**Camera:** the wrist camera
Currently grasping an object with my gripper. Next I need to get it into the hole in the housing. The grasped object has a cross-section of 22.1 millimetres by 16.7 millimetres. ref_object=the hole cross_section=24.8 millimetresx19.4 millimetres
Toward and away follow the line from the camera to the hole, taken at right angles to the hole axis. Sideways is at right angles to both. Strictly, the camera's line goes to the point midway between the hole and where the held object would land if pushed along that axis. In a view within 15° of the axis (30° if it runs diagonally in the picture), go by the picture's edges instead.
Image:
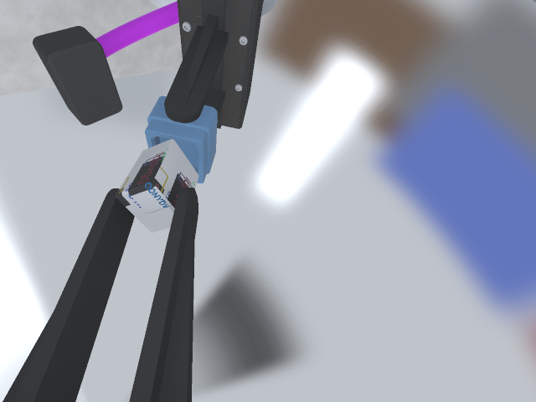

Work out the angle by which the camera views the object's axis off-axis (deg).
38°
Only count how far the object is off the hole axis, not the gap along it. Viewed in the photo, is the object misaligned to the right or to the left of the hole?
Left
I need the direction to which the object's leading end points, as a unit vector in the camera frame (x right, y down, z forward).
[-0.01, -0.66, 0.75]
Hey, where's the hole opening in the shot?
(176, 159)
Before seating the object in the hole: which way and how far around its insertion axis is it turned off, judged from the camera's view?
counterclockwise 33°
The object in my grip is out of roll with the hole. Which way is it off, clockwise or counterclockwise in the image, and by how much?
Counterclockwise, by 33°.
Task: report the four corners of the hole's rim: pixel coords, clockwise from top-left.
(152, 137), (195, 146), (197, 179), (160, 172)
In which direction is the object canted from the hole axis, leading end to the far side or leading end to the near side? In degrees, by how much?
far side, 15°
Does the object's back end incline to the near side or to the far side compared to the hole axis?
near side
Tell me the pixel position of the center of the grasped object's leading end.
(172, 163)
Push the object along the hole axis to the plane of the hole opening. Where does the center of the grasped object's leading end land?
(176, 153)
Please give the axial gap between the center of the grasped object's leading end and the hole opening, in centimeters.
0.7 cm
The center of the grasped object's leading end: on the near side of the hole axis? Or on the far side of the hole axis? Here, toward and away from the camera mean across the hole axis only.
near side
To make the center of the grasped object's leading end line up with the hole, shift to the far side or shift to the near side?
far side
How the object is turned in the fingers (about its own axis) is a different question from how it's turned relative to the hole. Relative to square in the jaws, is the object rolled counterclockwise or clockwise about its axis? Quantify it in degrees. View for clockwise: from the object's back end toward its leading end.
counterclockwise, 21°
